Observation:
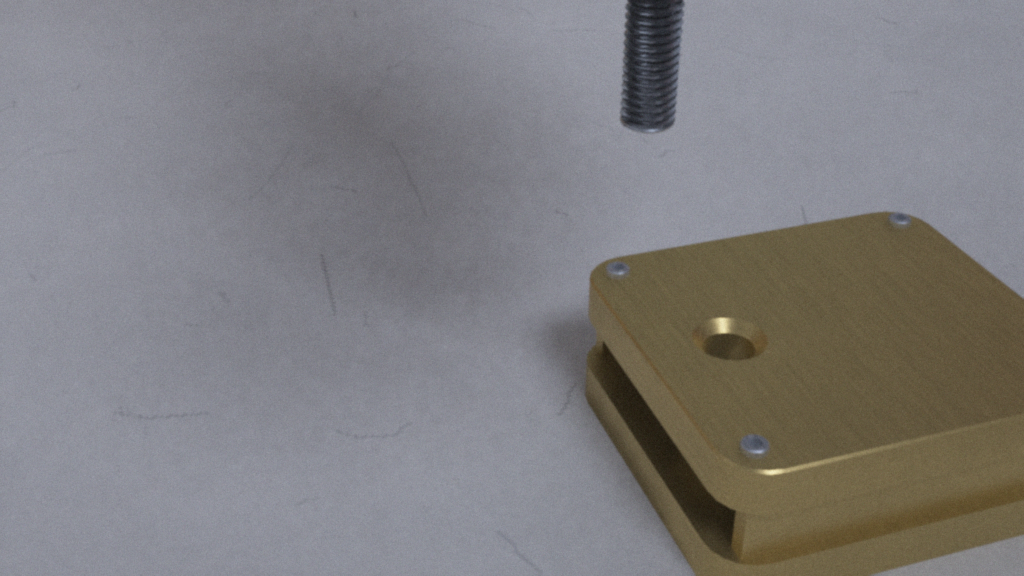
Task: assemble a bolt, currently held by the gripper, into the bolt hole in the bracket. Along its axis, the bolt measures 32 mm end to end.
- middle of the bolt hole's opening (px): (729, 338)
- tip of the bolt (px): (647, 121)
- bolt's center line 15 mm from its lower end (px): (653, 21)
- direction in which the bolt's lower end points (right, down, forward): [0.00, 0.83, 0.56]
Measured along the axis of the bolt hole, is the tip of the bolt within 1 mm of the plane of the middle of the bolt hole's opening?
no
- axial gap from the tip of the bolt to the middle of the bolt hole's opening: 0.0392 m
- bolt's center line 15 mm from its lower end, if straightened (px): (653, 19)
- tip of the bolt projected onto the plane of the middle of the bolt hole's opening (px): (632, 349)
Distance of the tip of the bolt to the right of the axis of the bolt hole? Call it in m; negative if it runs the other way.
-0.0151
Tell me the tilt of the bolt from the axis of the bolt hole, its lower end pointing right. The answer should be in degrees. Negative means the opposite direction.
-0.4
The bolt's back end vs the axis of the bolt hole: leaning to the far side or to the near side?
near side
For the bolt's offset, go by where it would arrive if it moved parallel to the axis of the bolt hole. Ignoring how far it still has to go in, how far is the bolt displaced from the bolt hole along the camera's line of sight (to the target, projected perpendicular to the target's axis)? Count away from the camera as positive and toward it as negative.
-5.5 mm
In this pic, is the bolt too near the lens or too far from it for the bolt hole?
Too near
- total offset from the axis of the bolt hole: 0.0161 m
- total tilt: 2.0°
